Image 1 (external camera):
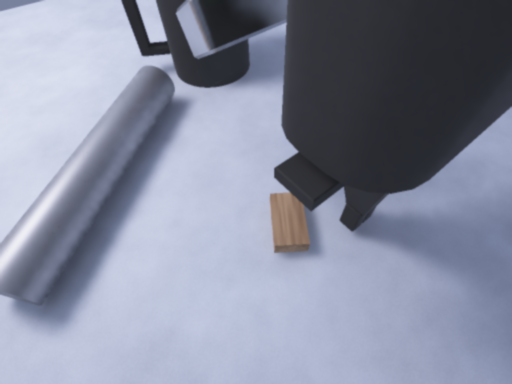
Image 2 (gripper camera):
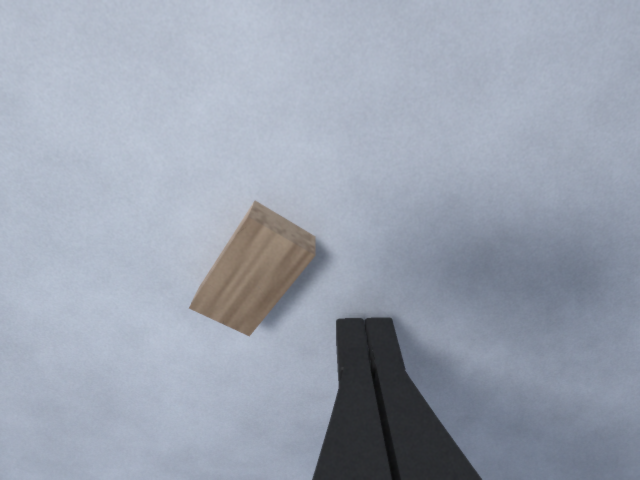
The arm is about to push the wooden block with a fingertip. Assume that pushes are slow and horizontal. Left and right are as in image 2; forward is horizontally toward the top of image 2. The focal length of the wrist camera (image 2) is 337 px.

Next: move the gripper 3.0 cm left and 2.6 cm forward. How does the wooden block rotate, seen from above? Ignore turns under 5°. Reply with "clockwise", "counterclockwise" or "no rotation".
counterclockwise
